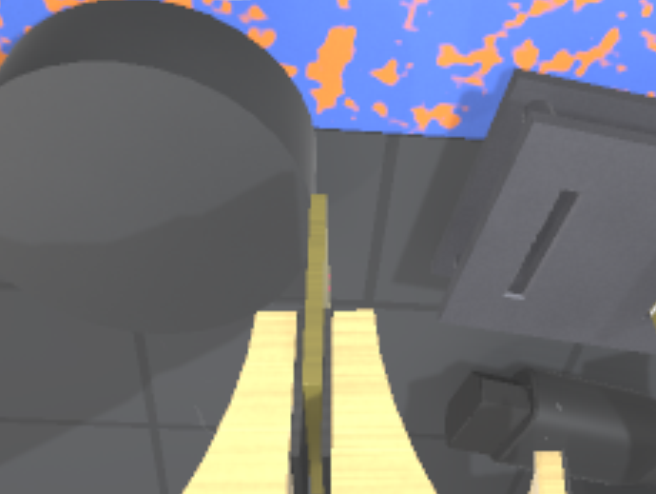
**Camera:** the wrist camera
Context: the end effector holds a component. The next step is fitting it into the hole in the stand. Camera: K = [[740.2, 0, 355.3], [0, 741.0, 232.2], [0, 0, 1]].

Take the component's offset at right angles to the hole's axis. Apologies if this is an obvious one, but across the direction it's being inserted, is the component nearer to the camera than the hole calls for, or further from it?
nearer
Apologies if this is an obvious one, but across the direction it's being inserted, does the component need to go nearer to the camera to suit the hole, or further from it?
further
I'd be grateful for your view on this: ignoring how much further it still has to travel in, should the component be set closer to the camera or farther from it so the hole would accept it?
farther
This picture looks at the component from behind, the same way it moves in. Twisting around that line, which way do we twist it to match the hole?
Clockwise.
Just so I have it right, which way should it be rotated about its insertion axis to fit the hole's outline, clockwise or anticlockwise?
Clockwise
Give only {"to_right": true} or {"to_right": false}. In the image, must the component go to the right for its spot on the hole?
{"to_right": true}
